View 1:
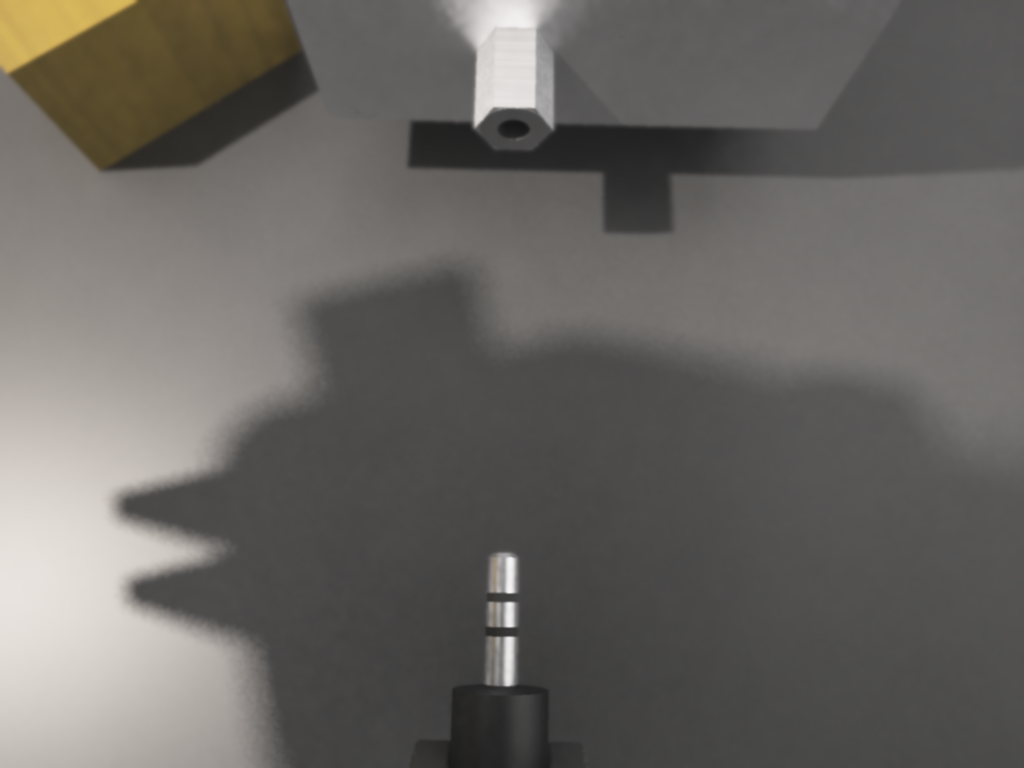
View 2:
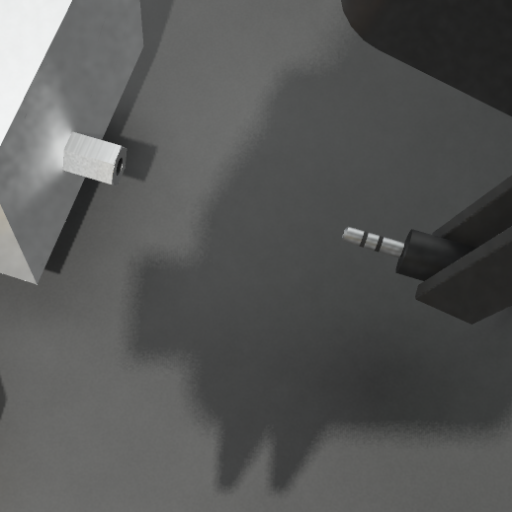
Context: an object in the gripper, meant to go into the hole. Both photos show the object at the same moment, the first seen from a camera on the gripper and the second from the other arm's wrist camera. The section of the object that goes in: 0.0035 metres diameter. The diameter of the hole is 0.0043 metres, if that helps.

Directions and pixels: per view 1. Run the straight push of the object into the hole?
Yes. It's lined up and straight, so slide it straight in.
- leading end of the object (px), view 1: [503, 553]
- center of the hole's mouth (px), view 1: [513, 129]
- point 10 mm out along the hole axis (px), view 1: [512, 196]
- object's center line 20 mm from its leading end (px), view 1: [499, 751]
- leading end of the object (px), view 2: [343, 233]
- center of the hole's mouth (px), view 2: [119, 166]
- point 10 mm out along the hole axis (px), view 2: [159, 178]
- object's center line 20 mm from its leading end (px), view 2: [430, 258]
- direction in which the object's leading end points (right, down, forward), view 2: [-0.94, -0.31, 0.12]
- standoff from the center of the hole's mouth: 54.6 mm
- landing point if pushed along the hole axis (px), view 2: [119, 167]
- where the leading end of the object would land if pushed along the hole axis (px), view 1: [512, 130]
